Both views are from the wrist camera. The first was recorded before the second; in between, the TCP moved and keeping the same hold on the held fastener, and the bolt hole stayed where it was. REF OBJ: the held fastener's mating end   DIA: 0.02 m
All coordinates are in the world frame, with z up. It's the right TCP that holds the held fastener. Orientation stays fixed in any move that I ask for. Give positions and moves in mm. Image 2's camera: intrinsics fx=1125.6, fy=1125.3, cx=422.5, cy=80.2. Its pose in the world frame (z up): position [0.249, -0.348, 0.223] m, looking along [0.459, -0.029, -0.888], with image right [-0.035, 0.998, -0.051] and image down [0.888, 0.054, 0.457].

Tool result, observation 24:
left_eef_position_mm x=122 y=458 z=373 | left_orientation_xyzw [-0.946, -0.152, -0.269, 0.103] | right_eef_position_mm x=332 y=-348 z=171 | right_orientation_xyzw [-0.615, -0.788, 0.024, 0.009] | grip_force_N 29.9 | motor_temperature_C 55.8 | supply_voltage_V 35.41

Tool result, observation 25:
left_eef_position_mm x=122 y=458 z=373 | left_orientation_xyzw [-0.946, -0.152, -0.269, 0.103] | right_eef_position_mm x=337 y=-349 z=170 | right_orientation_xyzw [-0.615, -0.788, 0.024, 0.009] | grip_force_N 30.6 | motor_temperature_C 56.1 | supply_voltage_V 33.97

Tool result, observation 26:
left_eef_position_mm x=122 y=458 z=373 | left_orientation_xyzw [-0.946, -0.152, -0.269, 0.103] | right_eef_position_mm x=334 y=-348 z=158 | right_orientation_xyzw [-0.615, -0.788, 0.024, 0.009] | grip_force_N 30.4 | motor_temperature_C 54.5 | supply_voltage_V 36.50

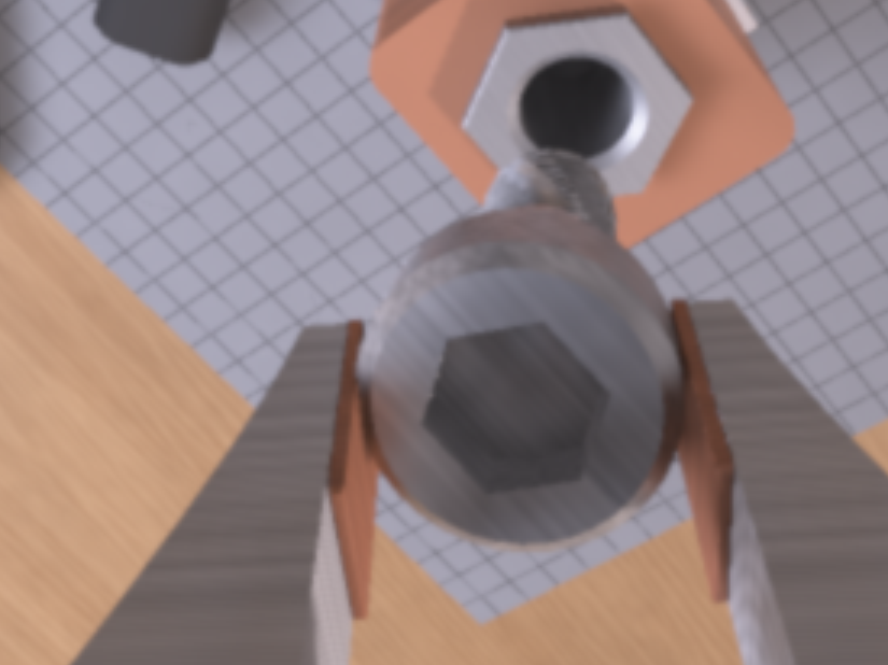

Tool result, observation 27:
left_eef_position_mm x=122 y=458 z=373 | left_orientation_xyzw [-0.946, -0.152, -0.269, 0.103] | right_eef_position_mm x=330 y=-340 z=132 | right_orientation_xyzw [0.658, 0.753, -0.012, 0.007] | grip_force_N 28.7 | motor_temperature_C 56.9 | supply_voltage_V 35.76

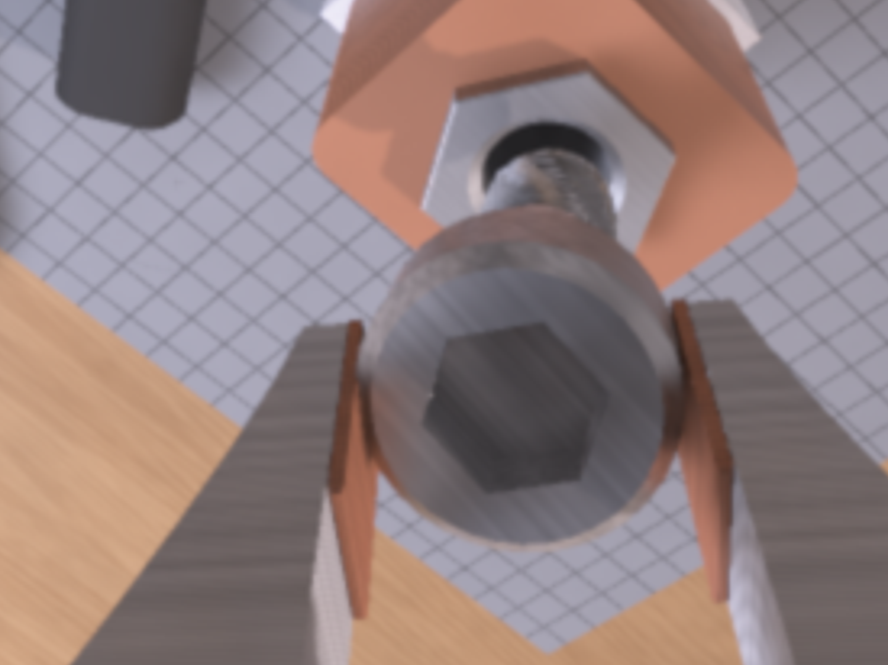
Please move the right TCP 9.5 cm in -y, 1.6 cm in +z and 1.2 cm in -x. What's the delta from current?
x=-12 y=-95 z=16
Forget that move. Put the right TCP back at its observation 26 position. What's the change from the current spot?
x=4 y=-8 z=26
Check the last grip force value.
28.7 N
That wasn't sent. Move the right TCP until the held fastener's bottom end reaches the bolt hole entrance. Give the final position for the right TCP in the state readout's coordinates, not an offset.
x=331 y=-340 z=122
